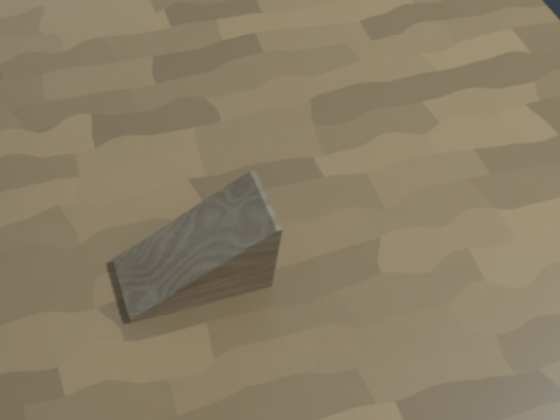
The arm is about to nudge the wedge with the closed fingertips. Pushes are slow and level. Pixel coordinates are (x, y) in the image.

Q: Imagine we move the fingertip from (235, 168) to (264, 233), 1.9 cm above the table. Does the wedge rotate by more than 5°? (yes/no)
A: yes
